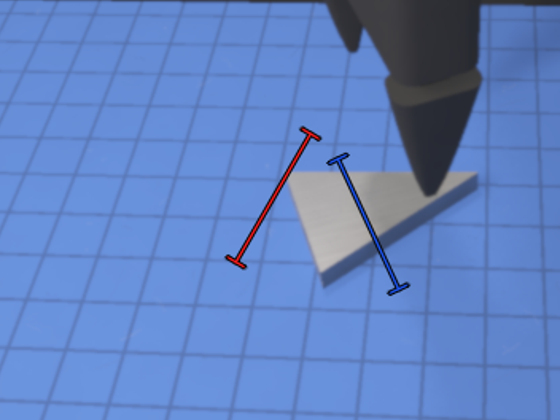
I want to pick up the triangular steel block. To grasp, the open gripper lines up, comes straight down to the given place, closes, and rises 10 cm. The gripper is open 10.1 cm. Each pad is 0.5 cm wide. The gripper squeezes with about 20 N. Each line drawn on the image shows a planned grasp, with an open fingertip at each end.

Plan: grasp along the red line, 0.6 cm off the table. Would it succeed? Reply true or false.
false
